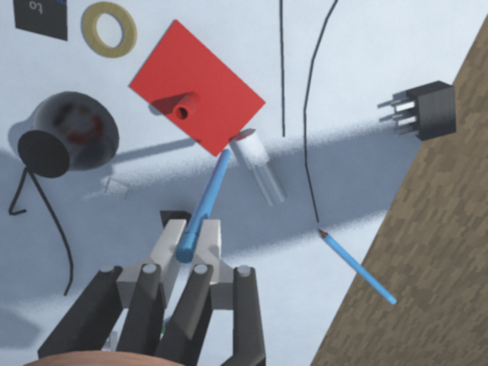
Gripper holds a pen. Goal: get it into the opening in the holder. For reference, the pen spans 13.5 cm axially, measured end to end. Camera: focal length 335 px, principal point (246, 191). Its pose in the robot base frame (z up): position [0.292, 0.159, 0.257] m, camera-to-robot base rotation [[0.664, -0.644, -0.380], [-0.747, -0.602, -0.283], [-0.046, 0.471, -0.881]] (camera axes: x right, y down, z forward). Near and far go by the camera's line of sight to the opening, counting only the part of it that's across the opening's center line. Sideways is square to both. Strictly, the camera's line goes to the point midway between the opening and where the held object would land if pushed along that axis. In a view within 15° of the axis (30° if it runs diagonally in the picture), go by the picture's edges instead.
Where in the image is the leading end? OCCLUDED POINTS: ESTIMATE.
(228, 149)

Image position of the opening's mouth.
(181, 113)

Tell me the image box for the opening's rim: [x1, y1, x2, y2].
[175, 107, 188, 119]

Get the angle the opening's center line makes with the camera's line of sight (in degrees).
20 degrees

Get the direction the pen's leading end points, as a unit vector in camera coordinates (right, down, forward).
[0.08, -0.43, 0.90]

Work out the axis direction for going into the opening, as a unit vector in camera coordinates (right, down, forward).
[0.05, -0.47, 0.88]

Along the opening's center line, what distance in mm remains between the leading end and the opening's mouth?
0.2 mm

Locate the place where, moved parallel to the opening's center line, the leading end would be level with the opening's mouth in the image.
(228, 149)

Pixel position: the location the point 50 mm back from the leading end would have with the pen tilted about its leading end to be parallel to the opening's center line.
(220, 177)

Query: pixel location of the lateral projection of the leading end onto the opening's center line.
(181, 113)

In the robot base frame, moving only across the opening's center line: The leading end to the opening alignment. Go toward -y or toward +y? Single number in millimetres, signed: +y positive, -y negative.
42.6

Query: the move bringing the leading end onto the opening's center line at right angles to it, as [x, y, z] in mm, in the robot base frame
[-2.0, 42.6, 0.0]

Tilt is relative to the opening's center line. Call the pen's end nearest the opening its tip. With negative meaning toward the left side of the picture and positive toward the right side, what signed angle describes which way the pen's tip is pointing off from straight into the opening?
+3°

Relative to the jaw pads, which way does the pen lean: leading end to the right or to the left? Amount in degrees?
right, 3 degrees

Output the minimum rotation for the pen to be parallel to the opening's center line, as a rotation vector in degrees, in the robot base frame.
[3, -1, 0]

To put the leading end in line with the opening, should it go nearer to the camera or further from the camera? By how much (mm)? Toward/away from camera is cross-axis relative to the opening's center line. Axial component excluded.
nearer, 8.0 mm

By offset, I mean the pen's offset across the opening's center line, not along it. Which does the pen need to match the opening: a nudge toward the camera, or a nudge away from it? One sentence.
It needs a nudge toward the camera.

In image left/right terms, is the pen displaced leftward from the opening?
No

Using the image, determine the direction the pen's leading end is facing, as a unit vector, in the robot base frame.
[-0.01, -0.05, -1.00]
